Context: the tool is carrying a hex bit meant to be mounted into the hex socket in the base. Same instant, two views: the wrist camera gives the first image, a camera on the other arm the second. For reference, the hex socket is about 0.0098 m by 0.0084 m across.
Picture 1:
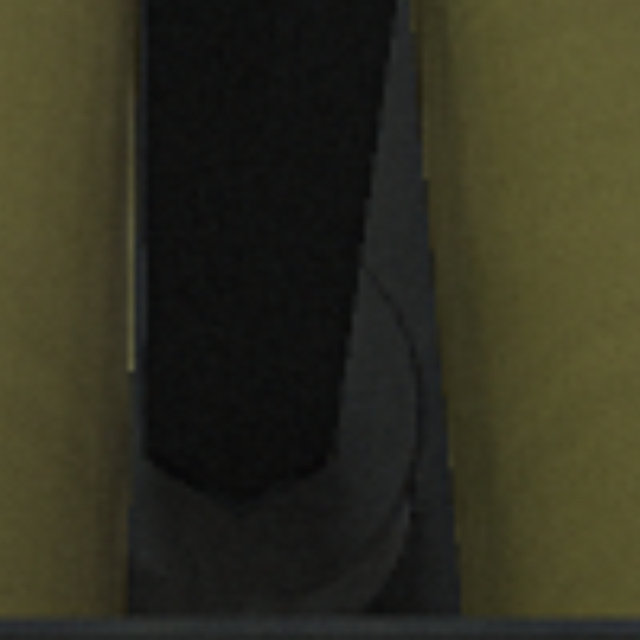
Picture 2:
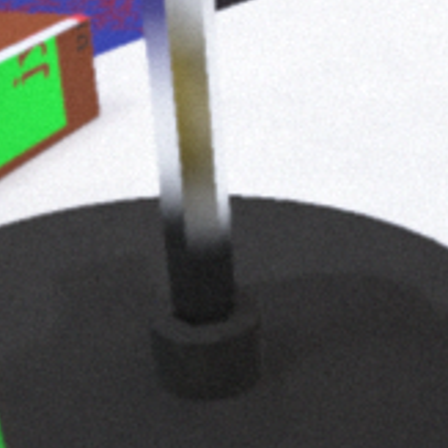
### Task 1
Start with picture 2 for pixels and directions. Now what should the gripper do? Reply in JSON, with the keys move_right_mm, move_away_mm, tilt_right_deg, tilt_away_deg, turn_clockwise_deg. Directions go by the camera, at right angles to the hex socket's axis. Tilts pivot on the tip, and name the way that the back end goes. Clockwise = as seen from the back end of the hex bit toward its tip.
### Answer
{"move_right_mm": 0.0, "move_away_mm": 0.0, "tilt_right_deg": 0, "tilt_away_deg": 0, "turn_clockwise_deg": 0}
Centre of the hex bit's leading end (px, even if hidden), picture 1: (240, 394)
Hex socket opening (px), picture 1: (240, 400)
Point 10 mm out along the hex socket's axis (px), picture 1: (242, 332)
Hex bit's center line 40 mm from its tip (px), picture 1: (260, 65)
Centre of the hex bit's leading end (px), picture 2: (203, 303)
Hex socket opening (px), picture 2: (204, 309)
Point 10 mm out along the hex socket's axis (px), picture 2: (198, 249)
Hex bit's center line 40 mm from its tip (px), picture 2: (180, 35)
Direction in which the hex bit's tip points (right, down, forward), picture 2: [0.06, 0.86, 0.51]
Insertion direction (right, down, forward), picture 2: [0.05, 0.85, 0.52]
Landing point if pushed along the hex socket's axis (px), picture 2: (204, 309)
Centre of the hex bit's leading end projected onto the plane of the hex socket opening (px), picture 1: (240, 401)
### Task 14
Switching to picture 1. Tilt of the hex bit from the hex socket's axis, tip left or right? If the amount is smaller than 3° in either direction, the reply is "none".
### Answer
none
